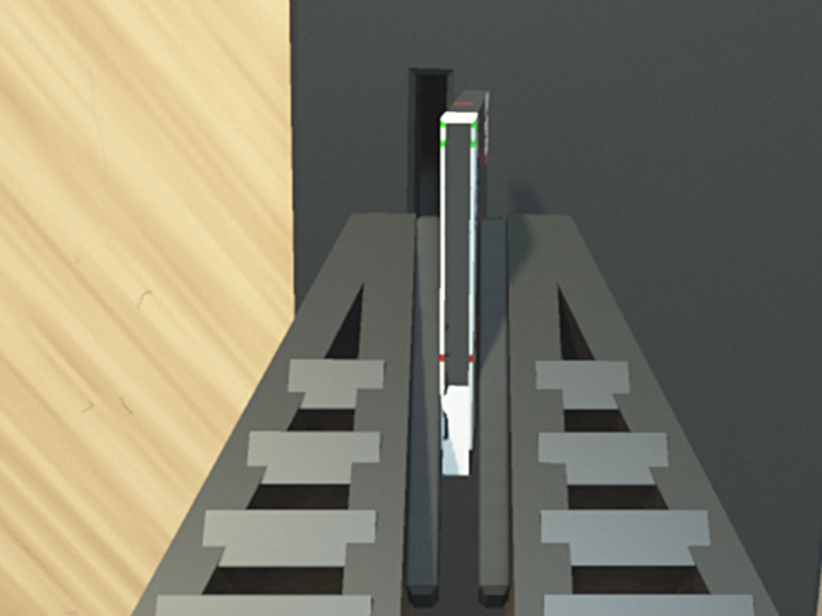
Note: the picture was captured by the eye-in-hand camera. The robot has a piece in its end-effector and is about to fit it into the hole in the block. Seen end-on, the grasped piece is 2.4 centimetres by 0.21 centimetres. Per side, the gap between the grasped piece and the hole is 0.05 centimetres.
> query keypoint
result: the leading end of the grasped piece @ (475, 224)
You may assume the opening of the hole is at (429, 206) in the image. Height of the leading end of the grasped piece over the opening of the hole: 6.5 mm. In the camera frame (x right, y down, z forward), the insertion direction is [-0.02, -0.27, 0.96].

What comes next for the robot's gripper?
Tilt the piece's back end 3° down in the image, pivoting on its leading end. Shift the piece 4.4 mm left. Then push it straight in.
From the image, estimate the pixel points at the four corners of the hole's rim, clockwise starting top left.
(414, 74), (447, 75), (442, 331), (412, 330)
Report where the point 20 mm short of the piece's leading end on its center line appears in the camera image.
(465, 267)
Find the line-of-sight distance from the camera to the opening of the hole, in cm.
11.8 cm
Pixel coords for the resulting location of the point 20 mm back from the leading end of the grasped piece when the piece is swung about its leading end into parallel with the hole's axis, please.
(472, 280)
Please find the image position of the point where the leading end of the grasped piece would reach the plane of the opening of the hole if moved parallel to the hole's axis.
(475, 209)
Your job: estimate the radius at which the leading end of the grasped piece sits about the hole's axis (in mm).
4.4 mm
